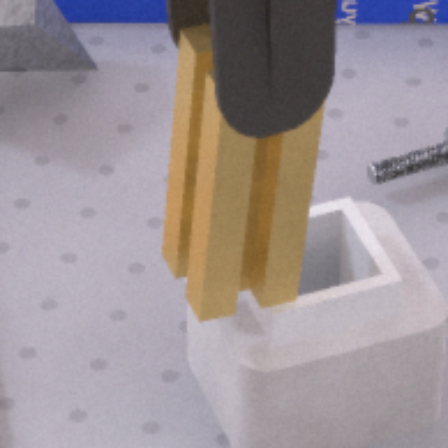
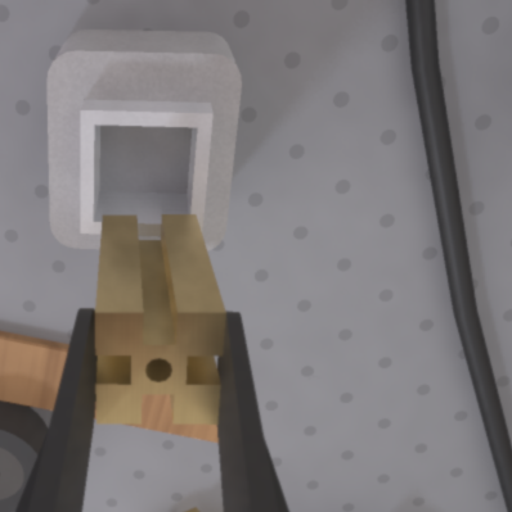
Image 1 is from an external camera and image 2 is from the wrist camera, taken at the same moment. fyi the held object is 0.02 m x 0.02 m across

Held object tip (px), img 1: (228, 277)
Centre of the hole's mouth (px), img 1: (312, 254)
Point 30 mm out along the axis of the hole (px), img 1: (315, 131)
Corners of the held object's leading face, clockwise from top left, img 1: (161, 254), (256, 234), (296, 300), (199, 322)
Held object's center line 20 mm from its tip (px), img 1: (237, 197)
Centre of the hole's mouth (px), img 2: (143, 176)
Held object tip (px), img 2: (148, 258)
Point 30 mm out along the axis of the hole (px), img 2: (140, 230)
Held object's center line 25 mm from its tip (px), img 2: (152, 302)
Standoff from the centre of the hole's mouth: 1.4 mm
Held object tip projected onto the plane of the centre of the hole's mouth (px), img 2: (148, 256)
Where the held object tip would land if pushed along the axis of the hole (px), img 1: (228, 282)
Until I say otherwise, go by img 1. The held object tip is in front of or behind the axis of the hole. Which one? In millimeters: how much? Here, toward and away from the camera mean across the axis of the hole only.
In front, 8.3 mm
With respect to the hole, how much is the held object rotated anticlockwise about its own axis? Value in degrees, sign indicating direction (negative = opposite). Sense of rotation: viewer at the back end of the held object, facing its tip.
2
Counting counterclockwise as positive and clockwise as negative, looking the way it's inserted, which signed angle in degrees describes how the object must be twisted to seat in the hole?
-2°
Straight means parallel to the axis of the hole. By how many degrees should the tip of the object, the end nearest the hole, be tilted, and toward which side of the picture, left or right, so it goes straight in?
5° to the right
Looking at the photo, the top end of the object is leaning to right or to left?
right
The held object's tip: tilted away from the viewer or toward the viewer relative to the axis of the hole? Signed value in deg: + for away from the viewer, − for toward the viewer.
0
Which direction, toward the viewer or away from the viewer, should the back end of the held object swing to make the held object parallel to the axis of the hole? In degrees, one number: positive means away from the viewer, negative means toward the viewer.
0
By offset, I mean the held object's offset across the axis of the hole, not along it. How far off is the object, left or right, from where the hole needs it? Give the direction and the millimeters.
16.1 mm left
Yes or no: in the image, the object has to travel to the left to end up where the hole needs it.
No
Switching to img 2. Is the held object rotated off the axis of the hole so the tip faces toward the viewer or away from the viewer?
Away
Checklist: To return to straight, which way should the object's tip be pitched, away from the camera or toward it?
The tip should be pitched 5° toward the camera.
